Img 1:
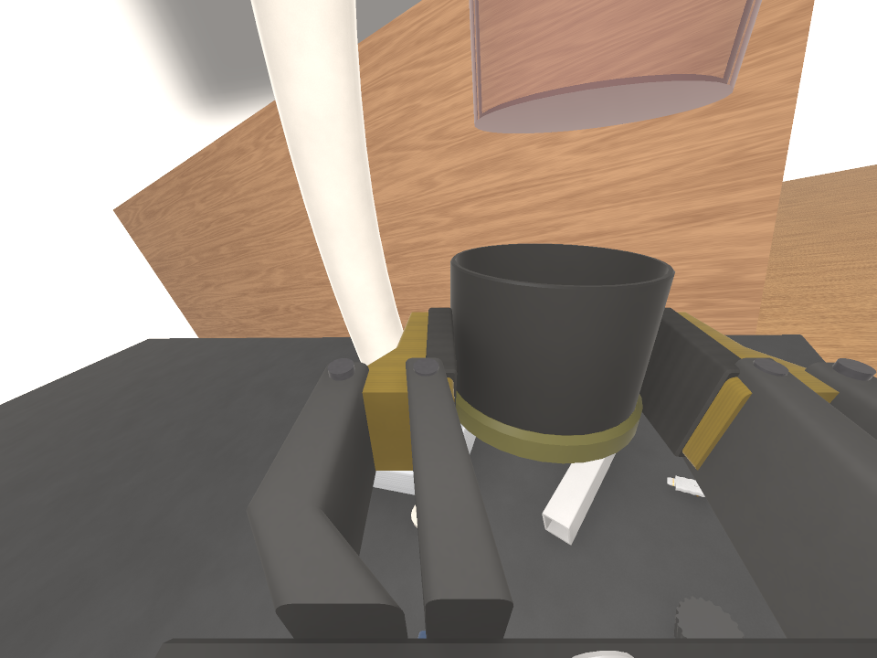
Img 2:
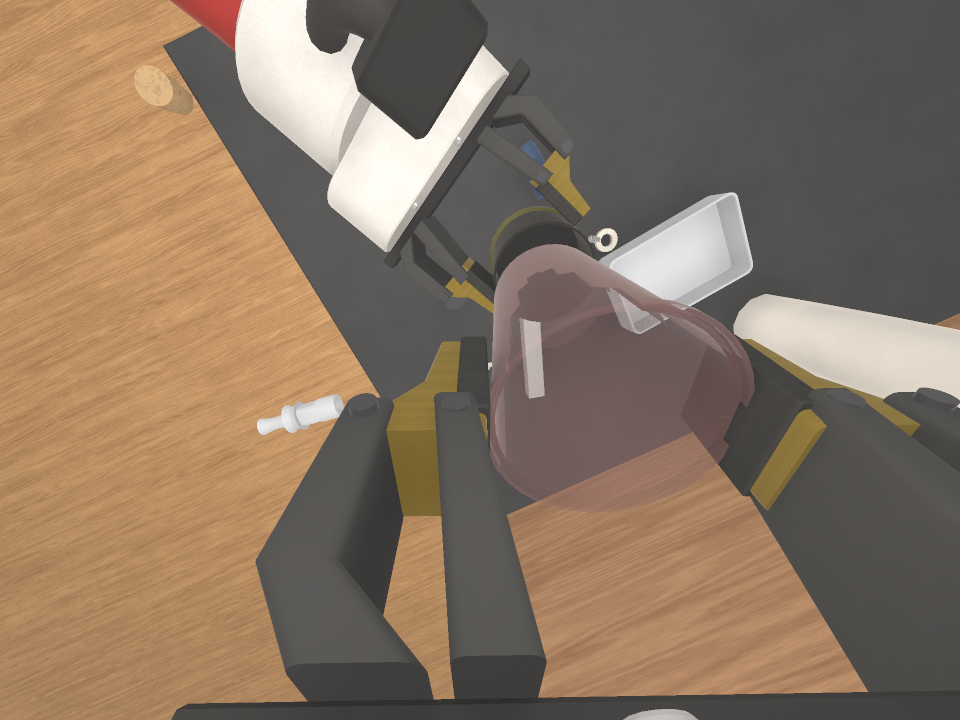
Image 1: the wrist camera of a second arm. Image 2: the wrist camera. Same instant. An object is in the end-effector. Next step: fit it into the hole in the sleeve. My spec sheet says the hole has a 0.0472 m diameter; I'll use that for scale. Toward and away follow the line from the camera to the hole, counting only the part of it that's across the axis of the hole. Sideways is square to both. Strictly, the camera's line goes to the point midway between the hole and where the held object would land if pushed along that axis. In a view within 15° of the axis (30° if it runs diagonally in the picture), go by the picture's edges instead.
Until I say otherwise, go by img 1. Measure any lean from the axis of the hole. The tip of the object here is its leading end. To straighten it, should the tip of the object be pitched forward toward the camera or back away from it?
The tip should be pitched forward toward the camera.

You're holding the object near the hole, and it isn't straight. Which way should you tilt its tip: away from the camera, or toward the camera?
toward

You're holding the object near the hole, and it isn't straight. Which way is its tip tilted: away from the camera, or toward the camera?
away

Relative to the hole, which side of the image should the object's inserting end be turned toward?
Left

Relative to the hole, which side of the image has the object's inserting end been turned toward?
Right

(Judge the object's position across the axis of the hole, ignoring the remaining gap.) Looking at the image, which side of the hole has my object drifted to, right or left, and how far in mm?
Right, 2.9 mm
